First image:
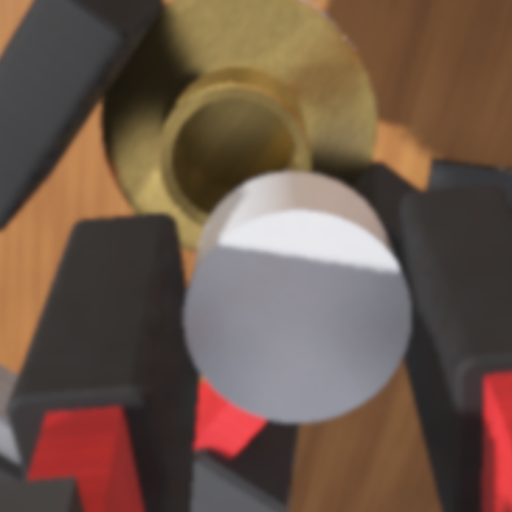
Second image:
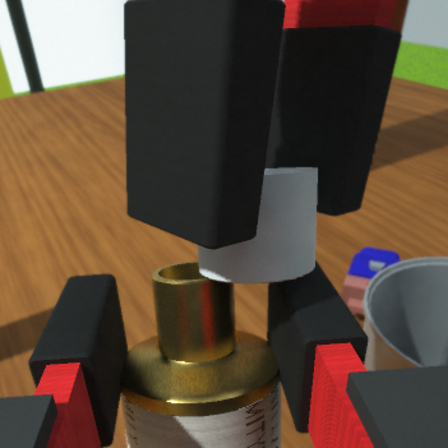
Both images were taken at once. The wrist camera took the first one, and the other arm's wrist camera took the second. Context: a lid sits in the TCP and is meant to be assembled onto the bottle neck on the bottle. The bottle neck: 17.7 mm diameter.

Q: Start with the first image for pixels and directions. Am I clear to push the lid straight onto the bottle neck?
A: Not yet. Shift the lid 7 mm left and 12 mm up in the image. Then slide it straight on.

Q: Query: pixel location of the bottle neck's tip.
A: [234, 161]

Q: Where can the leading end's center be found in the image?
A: [293, 265]

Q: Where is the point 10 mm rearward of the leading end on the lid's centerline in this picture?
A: [295, 294]

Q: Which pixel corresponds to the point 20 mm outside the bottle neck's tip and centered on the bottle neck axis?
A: [227, 203]

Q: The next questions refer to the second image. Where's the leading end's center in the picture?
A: [255, 267]

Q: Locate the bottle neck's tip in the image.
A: [192, 270]

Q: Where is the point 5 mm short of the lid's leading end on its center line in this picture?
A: [255, 242]

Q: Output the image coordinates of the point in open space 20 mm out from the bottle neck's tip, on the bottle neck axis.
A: [184, 172]

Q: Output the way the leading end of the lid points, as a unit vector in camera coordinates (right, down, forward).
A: [0.07, 0.93, 0.35]

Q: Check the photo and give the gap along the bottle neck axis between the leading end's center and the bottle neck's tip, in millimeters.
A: 1 mm

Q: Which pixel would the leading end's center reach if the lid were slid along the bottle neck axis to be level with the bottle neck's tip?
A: [256, 273]

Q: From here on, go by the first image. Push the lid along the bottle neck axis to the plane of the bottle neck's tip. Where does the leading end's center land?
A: [293, 263]
